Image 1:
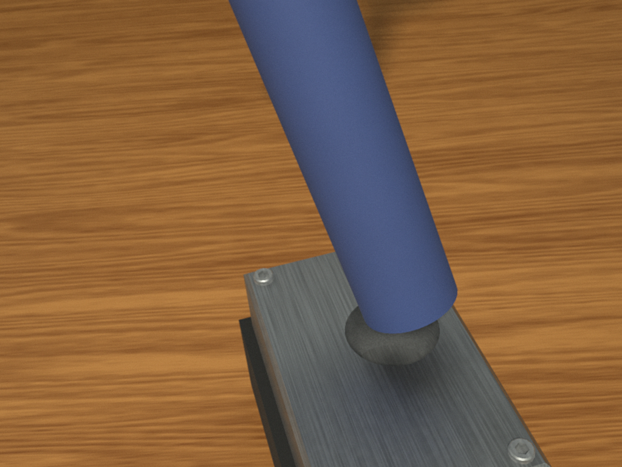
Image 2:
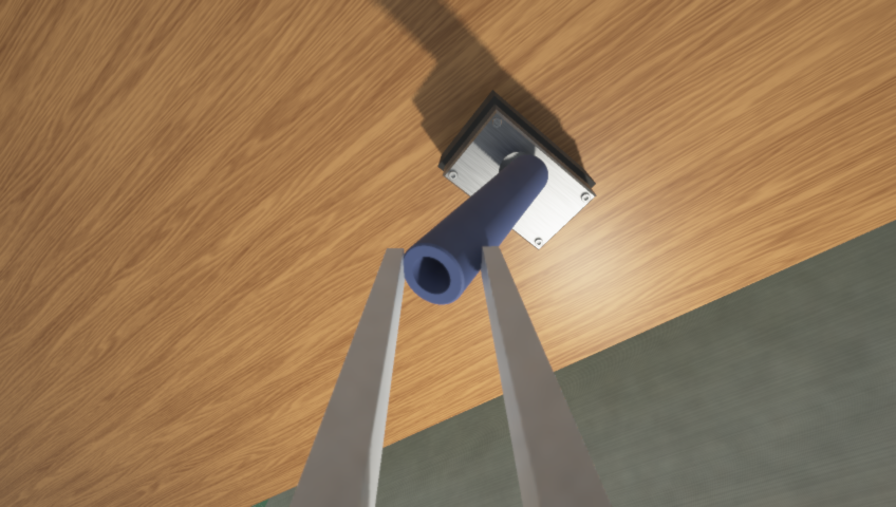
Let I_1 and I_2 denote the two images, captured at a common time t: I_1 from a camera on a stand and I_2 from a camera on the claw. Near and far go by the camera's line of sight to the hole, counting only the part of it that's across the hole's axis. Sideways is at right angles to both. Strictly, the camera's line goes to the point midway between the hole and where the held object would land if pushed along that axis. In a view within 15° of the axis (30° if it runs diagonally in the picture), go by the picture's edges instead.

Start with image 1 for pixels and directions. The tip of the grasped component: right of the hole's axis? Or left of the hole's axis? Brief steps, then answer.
Leading end at (409, 301), hole at (392, 329)
Gap along the axis ≈ 12.2 mm
Pushed straight in, it lands at (409, 332)
Its miss has a component of 17.1 px right
Scale that way ≈ 3.6 px/mm
Offset = 17.1 / 3.6 = 4.8 mm
Answer: right

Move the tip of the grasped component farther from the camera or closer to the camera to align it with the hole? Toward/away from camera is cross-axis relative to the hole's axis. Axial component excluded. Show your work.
Image 1: leading end at (409, 301), hole at (392, 329)
Image 2: leading end at (527, 175), hole at (518, 171)
Let g be the gap along the axis, d the offset away from image 1's camera, and s the offset to the right in image 1
s ≈ 4.8 mm
In image 1 it looks 7.3 mm out along the axis: 0.67 g + 0.74 d - 0.01 s = 7.3
In image 2 it looks 4.0 mm out along the axis: 0.31 g - 0.94 d - 0.17 s = 4.0
Solving: g = 12.2 mm, d = -1.1 mm
Answer: farther

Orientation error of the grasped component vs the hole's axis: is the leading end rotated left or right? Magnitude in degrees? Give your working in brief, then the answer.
Leading end at (409, 301)
50 mm back along its center line: (346, 137)
If it were straight, that would be at (412, 146)
The difference has a component of 67.9 px left
At about 4.31 px/mm, that's 67.9 / 4.31 = 15.8 mm
Its back end leans asin(15.8 / 50) = 18° that way, so its leading end points right
Answer: right, 18 degrees

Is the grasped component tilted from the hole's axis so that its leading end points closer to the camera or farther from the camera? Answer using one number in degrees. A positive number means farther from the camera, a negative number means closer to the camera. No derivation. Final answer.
-11
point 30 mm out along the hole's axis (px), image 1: (391, 249)
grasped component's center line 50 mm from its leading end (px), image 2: (502, 200)
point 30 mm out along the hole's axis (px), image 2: (523, 186)
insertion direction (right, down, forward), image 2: [0.09, -0.47, 0.88]
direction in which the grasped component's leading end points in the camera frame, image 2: [0.45, -0.42, 0.79]
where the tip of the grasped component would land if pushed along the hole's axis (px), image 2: (525, 169)
